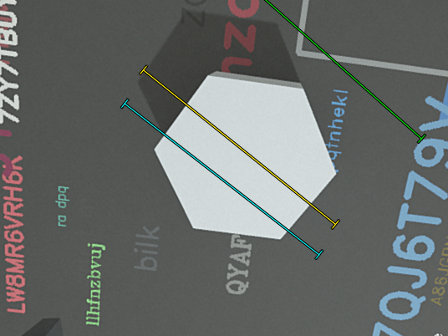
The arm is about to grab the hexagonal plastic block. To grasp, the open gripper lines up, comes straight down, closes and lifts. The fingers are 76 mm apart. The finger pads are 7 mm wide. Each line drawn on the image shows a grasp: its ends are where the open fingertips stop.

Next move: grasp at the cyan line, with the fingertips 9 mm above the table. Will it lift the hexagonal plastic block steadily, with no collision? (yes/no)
yes
